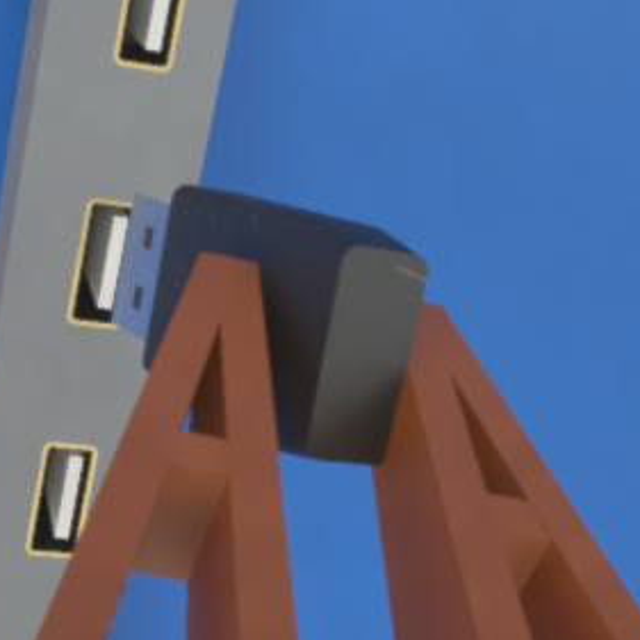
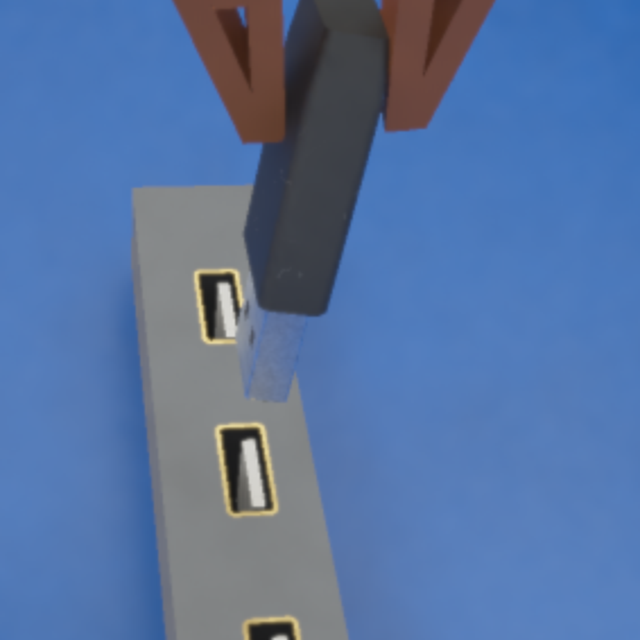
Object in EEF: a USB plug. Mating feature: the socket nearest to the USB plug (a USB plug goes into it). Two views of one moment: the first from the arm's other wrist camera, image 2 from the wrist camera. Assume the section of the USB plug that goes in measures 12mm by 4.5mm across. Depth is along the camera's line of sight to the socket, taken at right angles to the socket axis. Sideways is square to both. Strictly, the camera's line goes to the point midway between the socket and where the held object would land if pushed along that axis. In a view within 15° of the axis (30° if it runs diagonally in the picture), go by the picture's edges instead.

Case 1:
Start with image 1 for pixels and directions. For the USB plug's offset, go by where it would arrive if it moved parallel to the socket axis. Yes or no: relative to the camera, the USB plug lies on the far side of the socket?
No
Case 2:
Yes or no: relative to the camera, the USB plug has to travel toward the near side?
No
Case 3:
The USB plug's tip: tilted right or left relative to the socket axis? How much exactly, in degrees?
Left, 13.4 degrees
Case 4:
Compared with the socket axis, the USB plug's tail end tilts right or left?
Right
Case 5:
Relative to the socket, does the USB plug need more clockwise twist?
No.
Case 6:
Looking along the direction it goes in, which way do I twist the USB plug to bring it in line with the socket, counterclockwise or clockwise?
Twist it 2.6° counterclockwise.
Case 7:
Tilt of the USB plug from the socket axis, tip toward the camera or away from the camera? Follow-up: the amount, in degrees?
Away, 4.0 degrees
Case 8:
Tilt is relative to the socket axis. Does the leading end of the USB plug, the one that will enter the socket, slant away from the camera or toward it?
away
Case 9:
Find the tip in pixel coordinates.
(144, 261)
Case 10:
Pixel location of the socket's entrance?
(105, 264)
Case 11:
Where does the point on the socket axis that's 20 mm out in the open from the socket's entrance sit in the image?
(138, 339)
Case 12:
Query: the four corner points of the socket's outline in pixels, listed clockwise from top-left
(92, 202), (139, 208), (117, 324), (70, 319)
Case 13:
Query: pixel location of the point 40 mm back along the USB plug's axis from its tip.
(361, 354)
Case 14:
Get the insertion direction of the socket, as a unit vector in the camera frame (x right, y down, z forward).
[-0.20, -0.33, 0.92]
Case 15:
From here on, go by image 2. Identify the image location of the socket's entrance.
(246, 468)
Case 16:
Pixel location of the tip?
(259, 369)
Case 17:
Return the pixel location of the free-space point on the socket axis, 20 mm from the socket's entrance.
(259, 343)
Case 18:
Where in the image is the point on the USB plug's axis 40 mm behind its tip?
(345, 15)
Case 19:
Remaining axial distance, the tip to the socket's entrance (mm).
11.5 mm
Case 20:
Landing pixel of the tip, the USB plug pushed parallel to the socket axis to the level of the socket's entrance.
(252, 438)
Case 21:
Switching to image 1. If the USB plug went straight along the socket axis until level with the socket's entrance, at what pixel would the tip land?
(124, 224)
